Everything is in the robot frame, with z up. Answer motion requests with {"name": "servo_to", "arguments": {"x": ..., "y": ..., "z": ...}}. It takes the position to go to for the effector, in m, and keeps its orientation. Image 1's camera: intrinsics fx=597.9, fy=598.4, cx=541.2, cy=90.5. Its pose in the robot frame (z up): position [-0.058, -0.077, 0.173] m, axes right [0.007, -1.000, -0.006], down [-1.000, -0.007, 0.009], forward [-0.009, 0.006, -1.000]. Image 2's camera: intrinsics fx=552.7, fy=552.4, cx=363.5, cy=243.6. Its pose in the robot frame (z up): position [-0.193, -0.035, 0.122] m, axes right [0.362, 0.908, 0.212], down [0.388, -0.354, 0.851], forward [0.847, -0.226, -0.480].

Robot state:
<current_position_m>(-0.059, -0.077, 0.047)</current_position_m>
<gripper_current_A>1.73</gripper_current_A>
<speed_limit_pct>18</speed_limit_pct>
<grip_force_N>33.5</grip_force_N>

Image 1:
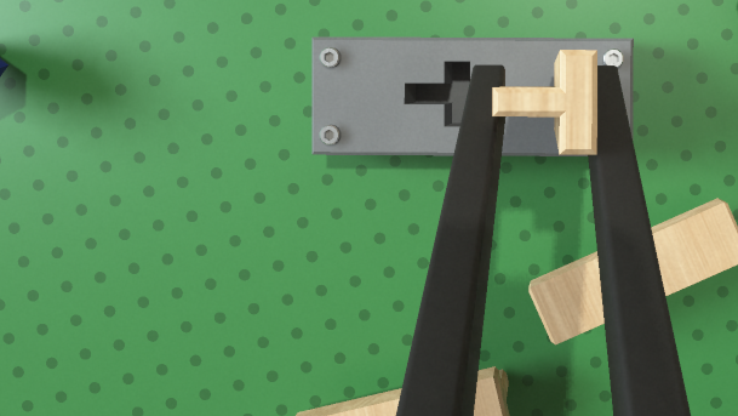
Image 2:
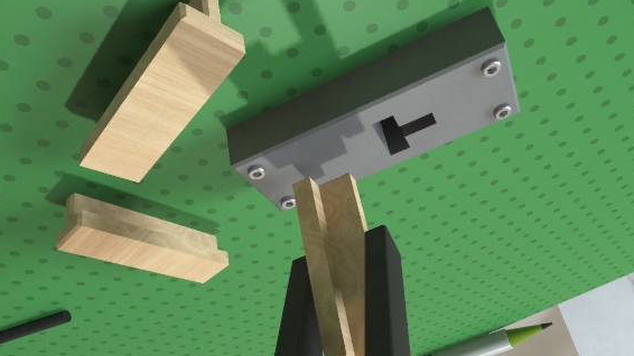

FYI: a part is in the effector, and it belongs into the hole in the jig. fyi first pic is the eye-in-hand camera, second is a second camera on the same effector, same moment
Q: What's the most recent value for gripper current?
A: 1.73 A
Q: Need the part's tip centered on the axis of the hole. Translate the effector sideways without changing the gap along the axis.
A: {"name": "servo_to", "arguments": {"x": -0.059, "y": -0.049, "z": 0.047}}
